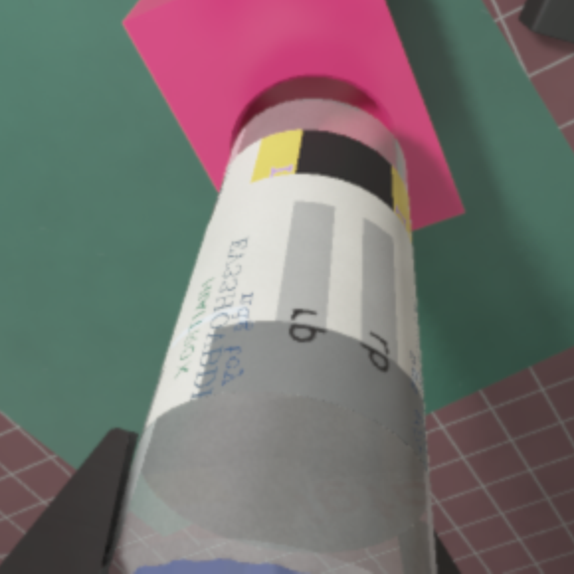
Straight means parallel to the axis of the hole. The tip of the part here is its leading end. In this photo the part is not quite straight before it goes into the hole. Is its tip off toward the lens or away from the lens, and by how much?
Toward the lens, 6°

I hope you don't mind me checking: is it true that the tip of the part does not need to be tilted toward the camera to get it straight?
Yes

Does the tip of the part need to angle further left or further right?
Further left

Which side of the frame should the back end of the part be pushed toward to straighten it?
Right

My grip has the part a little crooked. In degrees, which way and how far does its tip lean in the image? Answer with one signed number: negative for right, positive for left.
-7°

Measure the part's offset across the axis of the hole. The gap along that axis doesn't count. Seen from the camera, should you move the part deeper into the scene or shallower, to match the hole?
Deeper

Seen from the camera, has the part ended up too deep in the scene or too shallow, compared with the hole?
Too shallow

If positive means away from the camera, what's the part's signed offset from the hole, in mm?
-7 mm
